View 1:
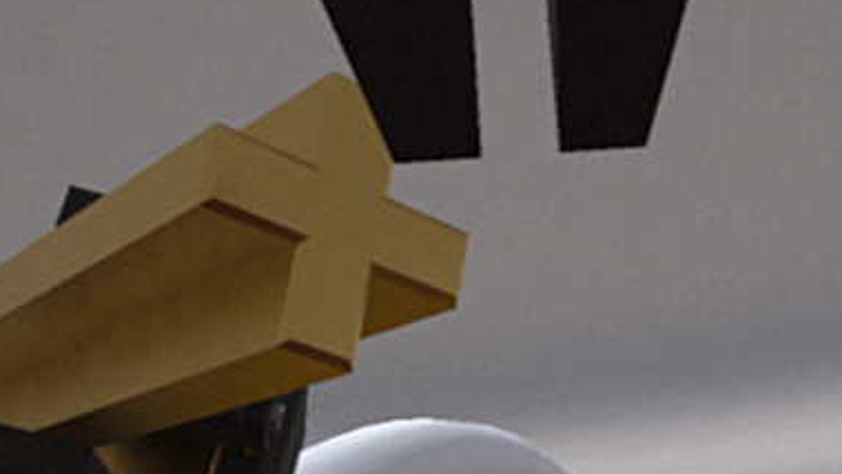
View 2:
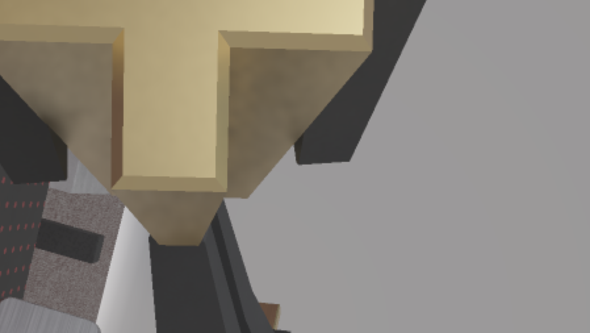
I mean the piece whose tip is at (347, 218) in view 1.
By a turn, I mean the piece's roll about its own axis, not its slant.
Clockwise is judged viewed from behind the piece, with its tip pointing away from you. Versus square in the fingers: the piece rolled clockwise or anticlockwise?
clockwise
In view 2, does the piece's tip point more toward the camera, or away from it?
away
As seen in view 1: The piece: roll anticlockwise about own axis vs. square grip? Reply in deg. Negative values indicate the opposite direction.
+5
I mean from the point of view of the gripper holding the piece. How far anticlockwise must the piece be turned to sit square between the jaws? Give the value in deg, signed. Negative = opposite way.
+5
